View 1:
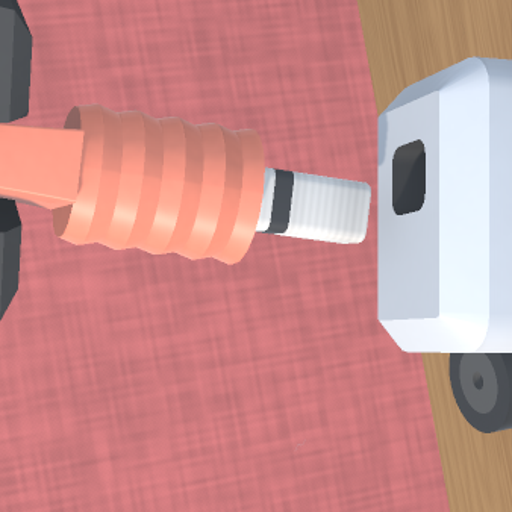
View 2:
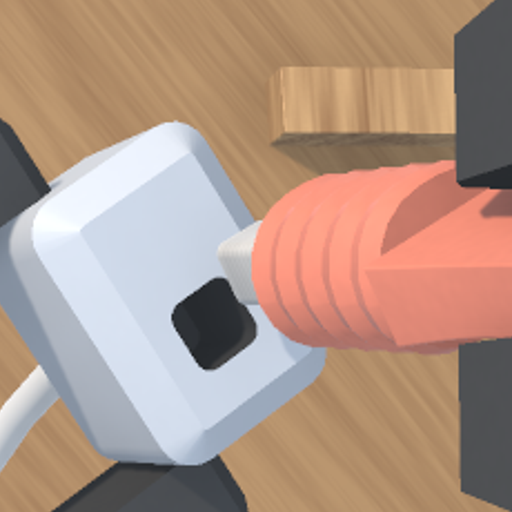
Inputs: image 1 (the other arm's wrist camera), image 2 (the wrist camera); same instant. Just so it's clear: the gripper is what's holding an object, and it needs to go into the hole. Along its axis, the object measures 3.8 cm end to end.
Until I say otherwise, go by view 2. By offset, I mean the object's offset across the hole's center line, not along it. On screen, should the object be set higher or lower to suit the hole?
lower
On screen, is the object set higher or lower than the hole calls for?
higher
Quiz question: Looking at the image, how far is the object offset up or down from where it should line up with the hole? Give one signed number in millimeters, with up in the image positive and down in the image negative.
+3.6 mm
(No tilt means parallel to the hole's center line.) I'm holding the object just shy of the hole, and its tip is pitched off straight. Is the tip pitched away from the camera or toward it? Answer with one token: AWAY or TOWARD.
TOWARD
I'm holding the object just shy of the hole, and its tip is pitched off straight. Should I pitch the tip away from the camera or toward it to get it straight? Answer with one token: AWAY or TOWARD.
AWAY
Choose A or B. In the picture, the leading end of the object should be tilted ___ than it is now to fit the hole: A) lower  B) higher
A
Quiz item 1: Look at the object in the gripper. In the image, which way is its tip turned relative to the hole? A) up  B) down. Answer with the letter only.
A
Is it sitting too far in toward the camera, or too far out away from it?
Too far out away from it
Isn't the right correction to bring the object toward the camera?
Yes
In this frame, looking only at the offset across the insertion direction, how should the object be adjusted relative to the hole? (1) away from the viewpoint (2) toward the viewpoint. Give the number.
2
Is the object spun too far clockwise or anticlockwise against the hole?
clockwise
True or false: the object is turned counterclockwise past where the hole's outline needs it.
False
